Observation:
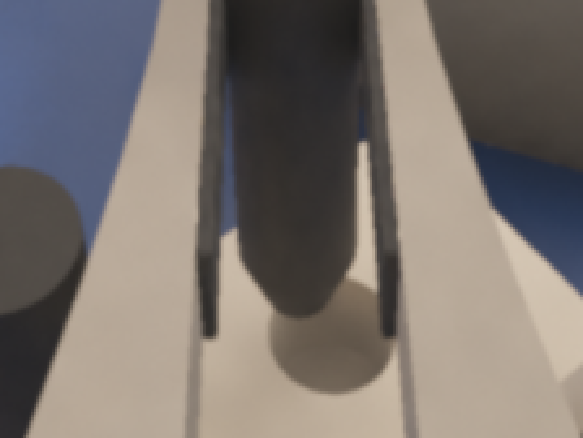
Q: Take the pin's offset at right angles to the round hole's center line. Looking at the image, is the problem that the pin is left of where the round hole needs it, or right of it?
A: It's left of it.

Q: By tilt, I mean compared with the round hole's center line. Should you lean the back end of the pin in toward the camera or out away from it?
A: toward

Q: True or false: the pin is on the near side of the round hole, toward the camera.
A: False

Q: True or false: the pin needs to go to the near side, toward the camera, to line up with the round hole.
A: True

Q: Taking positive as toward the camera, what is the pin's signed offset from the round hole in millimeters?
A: -1.5 mm
